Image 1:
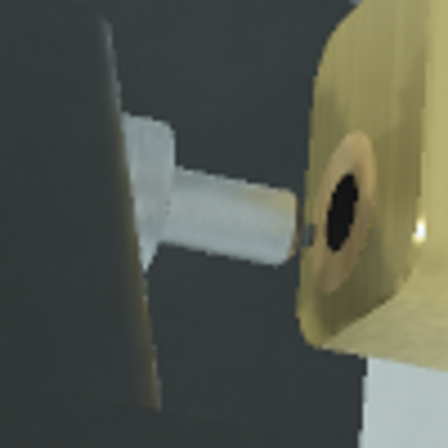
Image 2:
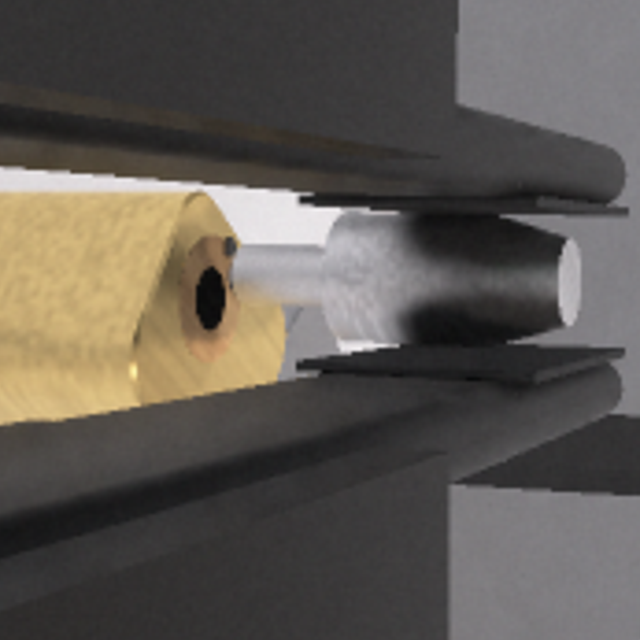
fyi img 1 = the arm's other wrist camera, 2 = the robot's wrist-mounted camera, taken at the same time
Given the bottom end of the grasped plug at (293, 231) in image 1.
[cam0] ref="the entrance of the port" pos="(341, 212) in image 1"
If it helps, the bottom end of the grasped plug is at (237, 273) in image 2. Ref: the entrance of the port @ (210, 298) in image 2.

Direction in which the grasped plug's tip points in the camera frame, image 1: [0.97, 0.20, 0.14]
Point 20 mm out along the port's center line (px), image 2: (412, 305)
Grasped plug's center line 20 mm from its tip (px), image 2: (443, 279)
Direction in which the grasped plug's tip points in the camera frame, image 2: [-0.96, -0.02, 0.26]
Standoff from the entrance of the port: 2.9 mm
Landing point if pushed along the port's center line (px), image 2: (210, 272)
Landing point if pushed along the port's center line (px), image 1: (330, 238)
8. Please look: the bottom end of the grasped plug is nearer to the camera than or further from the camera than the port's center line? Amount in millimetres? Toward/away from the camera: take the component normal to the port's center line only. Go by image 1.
1.2 mm further
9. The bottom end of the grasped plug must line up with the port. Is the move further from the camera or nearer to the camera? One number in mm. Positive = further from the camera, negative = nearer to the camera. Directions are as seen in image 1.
-1.2
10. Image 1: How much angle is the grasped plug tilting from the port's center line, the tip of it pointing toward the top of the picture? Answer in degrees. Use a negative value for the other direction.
0
